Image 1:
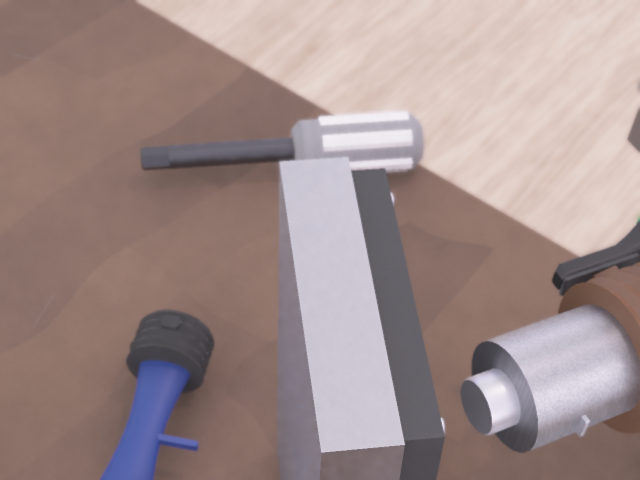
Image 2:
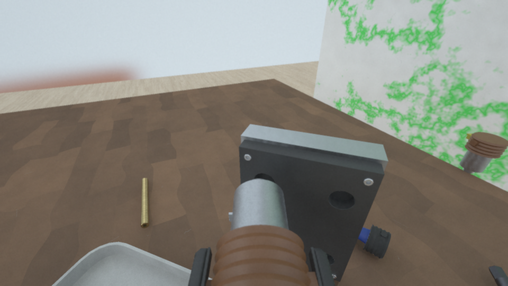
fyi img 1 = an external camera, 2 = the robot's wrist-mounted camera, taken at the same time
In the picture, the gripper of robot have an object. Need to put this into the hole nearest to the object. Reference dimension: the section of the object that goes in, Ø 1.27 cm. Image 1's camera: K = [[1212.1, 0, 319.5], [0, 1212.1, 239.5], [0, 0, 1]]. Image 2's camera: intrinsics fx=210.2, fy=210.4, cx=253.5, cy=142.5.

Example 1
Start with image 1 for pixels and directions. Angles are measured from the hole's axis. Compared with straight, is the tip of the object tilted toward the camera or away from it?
The tip is tilted 14° toward the camera.
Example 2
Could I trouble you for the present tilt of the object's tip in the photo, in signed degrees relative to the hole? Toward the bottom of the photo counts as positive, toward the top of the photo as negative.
+14°
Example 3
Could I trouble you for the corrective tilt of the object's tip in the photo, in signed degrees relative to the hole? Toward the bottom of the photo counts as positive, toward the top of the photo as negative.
-14°
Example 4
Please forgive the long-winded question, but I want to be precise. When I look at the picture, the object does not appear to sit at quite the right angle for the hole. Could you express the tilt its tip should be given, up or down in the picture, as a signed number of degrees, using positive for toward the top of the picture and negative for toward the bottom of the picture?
+14°
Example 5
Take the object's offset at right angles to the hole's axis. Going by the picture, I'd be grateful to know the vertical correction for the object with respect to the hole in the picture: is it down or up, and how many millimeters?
Down, 3.6 mm
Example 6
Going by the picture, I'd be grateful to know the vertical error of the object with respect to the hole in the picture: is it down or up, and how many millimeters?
Up, 3.6 mm
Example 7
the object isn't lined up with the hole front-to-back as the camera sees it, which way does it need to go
back, away from the camera
